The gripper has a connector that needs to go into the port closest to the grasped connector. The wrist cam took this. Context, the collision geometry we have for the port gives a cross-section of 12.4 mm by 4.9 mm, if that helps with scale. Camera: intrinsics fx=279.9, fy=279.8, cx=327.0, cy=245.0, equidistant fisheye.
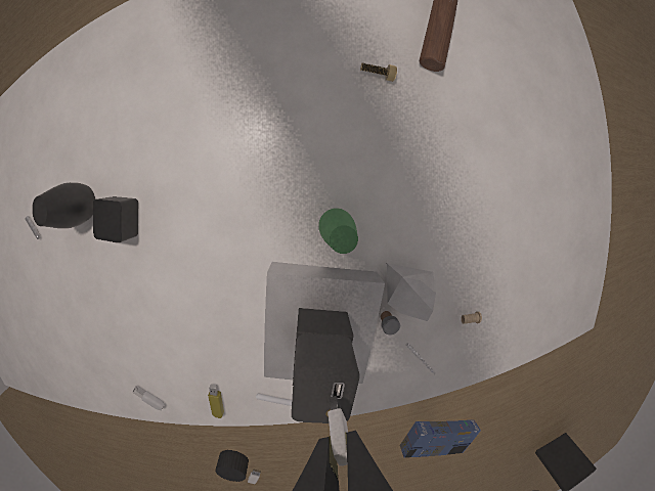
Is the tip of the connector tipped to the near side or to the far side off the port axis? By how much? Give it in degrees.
0.3° to the far side
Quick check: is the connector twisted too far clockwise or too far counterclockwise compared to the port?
counterclockwise
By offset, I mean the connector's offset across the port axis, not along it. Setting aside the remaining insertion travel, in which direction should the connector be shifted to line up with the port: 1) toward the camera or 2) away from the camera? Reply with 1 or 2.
1
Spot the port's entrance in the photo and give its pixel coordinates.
[337, 390]
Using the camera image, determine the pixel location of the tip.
[335, 402]
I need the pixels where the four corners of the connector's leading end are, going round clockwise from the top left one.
[329, 397], [336, 395], [341, 407], [334, 409]
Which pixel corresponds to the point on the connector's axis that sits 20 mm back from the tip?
[338, 426]
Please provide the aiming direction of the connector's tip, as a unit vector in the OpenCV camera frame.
[-0.07, -0.22, 0.97]
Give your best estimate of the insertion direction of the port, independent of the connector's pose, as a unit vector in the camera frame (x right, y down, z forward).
[-0.06, -0.23, 0.97]
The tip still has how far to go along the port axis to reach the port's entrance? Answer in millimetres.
6.3 mm
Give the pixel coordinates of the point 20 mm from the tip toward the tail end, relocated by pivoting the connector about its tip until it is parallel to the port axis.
[338, 426]
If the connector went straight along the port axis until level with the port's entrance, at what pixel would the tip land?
[334, 395]
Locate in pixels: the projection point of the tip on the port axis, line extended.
[338, 397]
